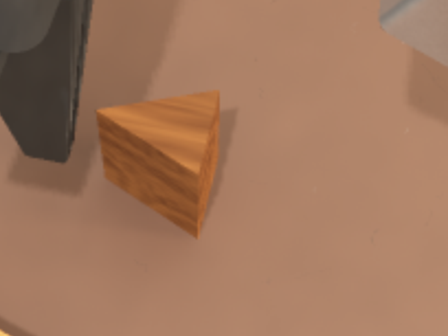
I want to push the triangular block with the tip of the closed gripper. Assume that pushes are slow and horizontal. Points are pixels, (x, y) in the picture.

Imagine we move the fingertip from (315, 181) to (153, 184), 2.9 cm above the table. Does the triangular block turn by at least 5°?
Yes
